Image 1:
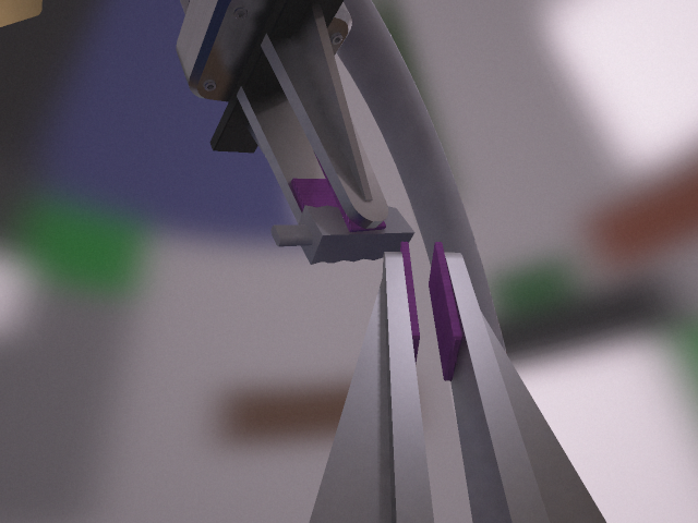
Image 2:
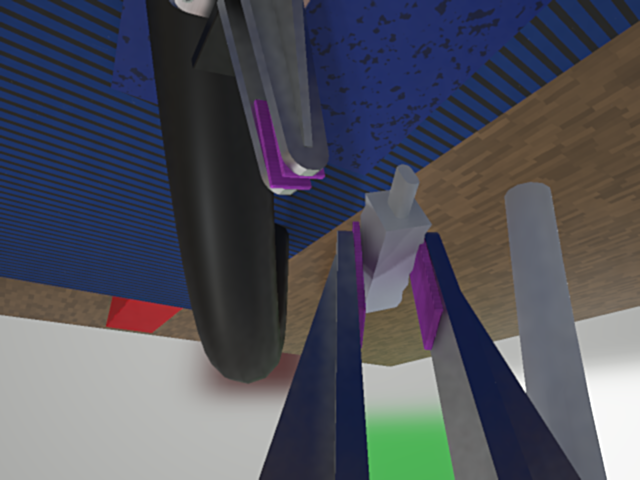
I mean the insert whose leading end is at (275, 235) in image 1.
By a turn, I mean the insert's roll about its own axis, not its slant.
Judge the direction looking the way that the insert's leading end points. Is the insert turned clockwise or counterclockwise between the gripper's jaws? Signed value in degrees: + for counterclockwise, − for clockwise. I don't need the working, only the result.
-18
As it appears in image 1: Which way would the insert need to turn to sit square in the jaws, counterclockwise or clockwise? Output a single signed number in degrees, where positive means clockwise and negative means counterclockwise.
18
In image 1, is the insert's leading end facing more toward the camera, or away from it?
Toward
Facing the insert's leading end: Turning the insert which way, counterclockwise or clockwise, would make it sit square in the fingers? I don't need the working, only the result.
Clockwise
